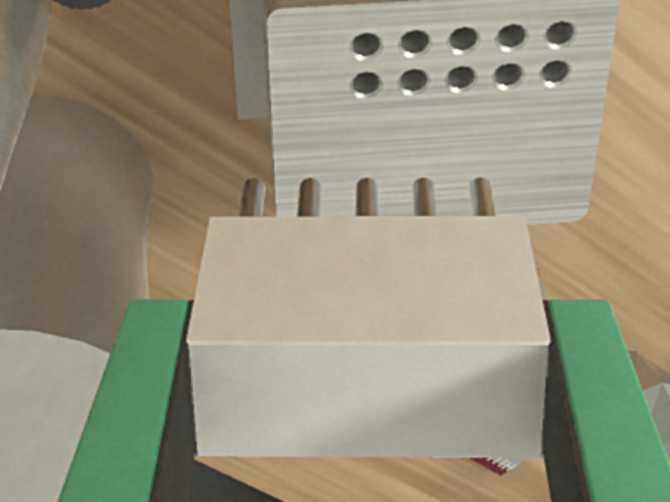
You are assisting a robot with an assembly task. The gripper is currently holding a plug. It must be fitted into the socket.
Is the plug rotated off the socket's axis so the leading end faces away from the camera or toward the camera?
away

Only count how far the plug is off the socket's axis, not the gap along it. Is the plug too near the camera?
Yes

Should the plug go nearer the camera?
No

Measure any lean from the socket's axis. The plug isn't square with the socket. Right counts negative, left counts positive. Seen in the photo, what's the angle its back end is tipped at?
4°

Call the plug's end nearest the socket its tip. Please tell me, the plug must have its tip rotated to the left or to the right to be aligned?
To the left.
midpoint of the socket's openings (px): (462,60)
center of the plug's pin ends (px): (366,211)
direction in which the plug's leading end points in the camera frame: [0.03, -0.45, 0.89]
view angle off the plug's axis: 32°
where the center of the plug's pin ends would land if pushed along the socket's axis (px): (343,60)
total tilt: 13°
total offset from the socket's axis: 19.7 mm
